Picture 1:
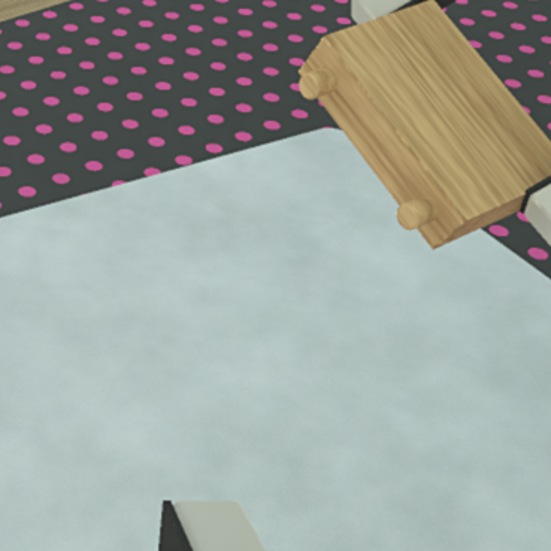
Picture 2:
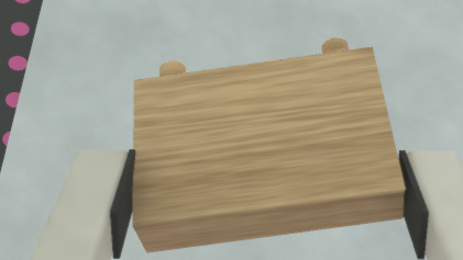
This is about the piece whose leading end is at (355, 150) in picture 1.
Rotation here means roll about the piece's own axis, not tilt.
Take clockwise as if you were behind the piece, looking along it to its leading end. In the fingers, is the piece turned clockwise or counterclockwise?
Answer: counterclockwise
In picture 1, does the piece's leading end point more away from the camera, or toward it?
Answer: toward
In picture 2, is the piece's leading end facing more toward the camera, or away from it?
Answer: away
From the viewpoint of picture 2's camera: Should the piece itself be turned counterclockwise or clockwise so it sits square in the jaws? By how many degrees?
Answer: clockwise, 7°
